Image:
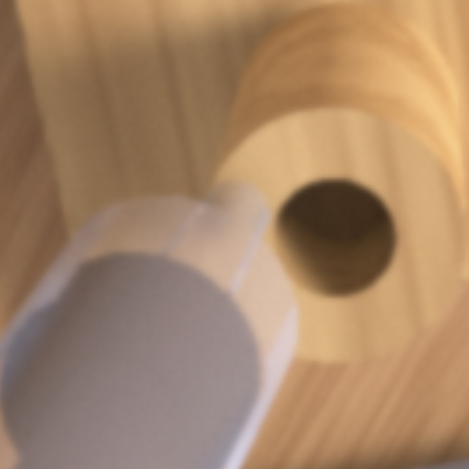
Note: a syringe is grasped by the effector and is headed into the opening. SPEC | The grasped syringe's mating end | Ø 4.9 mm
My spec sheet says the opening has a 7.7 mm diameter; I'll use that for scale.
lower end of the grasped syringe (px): [237, 210]
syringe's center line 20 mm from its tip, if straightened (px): [210, 322]
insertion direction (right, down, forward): [0.00, -0.41, 0.91]
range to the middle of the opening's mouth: 14.4 cm
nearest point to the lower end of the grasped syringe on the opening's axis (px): [333, 244]
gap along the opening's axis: 1.2 mm
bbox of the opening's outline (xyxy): [272, 177, 396, 297]
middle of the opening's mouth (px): [334, 238]
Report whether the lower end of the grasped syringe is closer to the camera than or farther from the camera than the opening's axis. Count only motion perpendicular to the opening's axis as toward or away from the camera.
closer
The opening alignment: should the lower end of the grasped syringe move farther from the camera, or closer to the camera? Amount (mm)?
1.0 mm farther
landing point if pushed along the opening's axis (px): [238, 204]
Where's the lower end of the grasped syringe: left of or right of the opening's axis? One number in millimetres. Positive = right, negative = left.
-6.1
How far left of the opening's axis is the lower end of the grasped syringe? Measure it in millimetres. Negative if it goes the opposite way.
6.1
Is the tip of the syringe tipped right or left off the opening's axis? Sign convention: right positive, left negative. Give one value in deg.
8
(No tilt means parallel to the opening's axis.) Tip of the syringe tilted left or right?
Right
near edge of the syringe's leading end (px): [241, 180]
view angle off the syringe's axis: 27 deg
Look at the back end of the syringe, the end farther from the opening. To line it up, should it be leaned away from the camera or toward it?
Toward it
